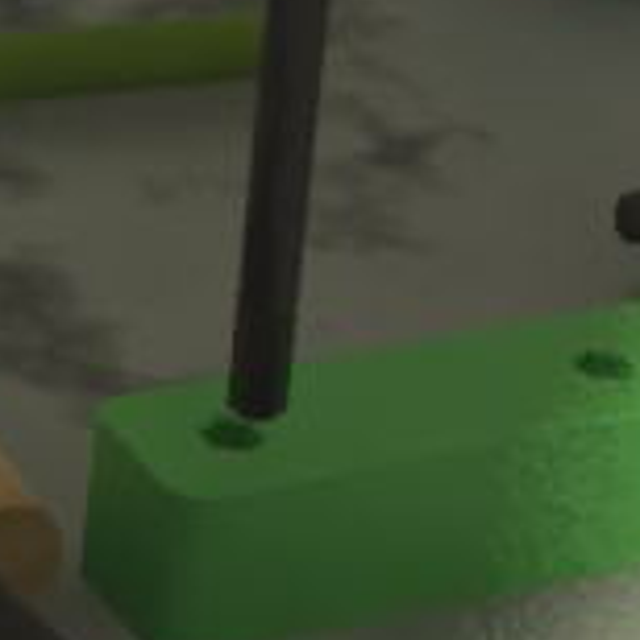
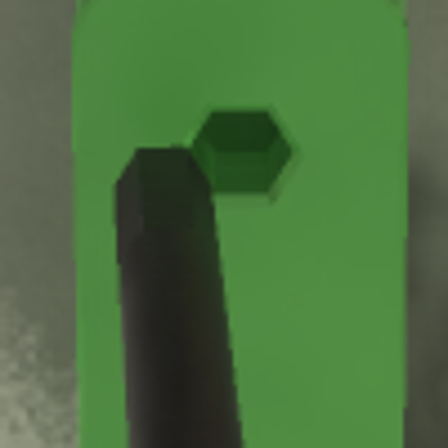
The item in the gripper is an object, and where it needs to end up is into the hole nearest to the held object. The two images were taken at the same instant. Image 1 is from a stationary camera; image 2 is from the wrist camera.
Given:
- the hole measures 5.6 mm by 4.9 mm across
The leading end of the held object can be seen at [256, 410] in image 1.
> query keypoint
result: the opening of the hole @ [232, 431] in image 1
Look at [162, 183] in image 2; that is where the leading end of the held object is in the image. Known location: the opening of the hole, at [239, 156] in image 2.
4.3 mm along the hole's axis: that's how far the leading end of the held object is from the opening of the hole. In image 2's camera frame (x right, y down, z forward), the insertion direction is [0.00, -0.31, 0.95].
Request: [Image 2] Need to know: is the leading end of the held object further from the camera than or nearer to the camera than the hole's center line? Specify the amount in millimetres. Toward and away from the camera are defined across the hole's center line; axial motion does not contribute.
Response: nearer, 0.2 mm
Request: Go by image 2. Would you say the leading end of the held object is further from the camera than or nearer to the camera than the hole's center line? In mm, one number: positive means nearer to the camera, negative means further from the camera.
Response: 0.2
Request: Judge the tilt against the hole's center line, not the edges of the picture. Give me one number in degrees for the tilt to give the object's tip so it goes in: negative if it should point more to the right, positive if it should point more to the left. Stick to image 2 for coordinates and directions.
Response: -4.1°
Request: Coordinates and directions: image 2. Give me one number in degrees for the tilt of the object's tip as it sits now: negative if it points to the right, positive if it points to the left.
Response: +4.1°
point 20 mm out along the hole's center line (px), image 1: [260, 223]
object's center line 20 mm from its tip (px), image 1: [278, 190]
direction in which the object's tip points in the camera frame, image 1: [-0.01, 0.87, 0.50]
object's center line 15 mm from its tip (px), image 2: [174, 320]
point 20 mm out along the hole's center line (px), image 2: [235, 333]
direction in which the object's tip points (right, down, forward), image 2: [-0.07, -0.32, 0.95]
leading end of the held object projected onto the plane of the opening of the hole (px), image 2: [164, 148]
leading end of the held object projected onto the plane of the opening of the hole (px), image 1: [250, 455]
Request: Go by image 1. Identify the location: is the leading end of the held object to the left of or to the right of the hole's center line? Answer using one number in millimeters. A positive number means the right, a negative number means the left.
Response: 1.7
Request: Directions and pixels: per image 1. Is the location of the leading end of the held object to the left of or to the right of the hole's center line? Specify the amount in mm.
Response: right, 1.7 mm
